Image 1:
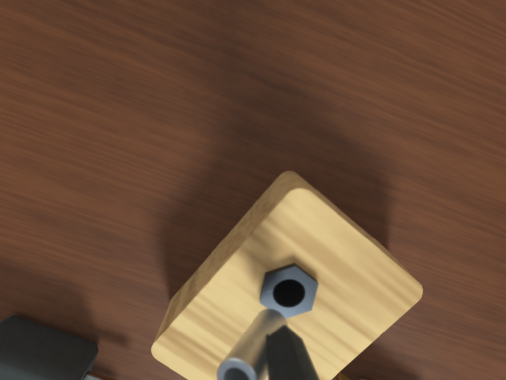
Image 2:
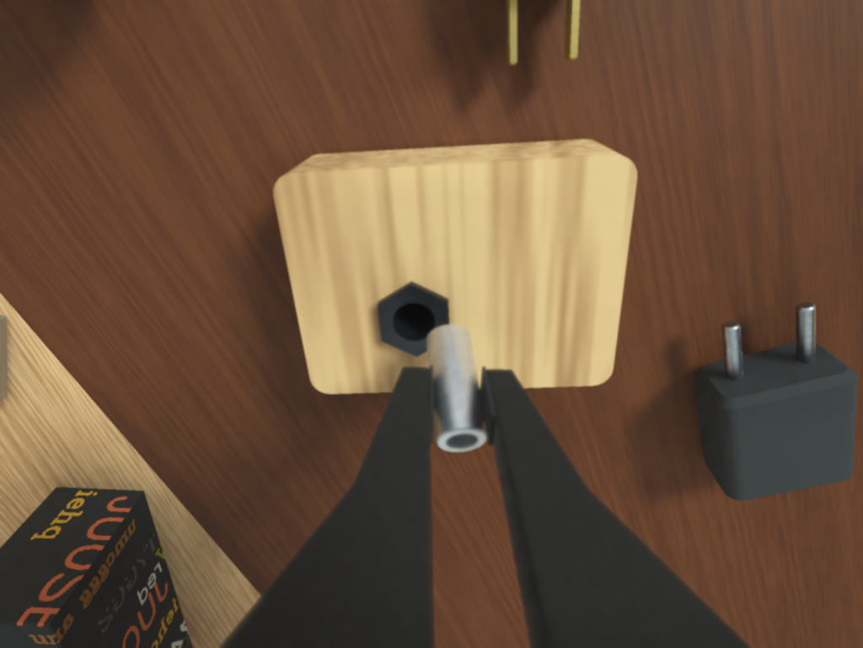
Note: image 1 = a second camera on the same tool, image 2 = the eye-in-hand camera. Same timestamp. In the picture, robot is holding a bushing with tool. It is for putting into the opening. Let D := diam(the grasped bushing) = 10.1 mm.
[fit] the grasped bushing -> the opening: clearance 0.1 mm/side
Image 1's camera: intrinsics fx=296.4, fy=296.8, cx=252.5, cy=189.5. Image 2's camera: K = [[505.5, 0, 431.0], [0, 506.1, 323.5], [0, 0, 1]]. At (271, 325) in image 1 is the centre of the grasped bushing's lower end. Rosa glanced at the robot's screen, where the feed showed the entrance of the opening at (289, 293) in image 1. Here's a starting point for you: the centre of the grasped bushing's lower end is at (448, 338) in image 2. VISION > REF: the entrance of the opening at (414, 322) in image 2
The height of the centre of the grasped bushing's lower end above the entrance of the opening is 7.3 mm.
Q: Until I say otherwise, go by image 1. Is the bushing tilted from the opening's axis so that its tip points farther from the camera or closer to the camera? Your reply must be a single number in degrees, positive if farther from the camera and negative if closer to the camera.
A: 15
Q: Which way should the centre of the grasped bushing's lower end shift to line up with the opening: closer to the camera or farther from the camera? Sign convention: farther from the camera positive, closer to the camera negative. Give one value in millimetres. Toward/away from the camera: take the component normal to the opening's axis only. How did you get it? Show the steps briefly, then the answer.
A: Image 1: tip at (271, 325), opening at (289, 293)
Image 2: tip at (448, 338), opening at (414, 322)
Let g be the gap along the axis, d the offset away from image 1's camera, and s the offset to the right in image 1
s ≈ -6.8 mm
In image 1 it looks 7.8 mm out along the axis: 0.57 g + 0.82 d + 0.05 s = 7.8
In image 2 it looks 2.7 mm out along the axis: 0.46 g - 0.77 d - 0.45 s = 2.7
Solving: g = 7.3 mm, d = 4.8 mm
Answer: -4.8
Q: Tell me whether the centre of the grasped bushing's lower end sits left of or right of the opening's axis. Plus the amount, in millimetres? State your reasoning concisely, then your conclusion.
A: Tip at (271, 325), opening at (289, 293)
Gap along the axis ≈ 7.3 mm
Pushed straight in, it lands at (270, 309)
Its miss has a component of 21.3 px left
Scale that way ≈ 3.15 px/mm
Offset = 21.3 / 3.15 = 6.8 mm
Answer: 6.8 mm left
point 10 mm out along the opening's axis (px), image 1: (293, 314)
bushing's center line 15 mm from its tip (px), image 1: (253, 354)
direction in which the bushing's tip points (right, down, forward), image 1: [0.35, -0.05, 0.93]
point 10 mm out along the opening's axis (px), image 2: (411, 342)
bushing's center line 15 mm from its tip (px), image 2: (456, 395)
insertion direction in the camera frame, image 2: [0.03, -0.46, 0.89]
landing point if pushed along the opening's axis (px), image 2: (448, 324)
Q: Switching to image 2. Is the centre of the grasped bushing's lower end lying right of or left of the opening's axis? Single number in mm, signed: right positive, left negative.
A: 8.3
